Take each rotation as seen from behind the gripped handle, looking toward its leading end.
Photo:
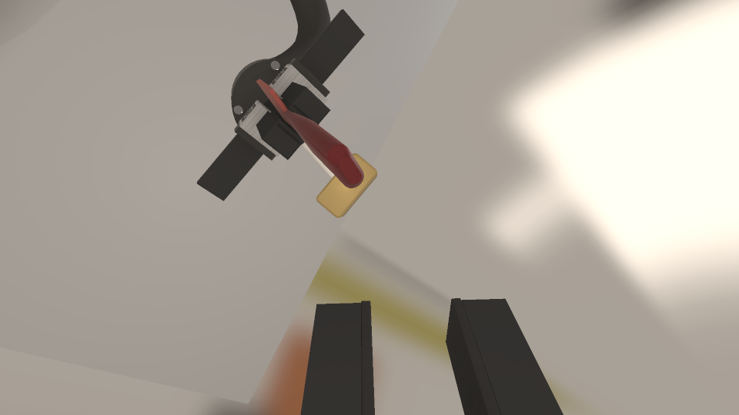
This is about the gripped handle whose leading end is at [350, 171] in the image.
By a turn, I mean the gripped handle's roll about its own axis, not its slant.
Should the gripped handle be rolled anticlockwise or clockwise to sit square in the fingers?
Clockwise
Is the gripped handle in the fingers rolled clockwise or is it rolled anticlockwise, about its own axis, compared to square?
Anticlockwise
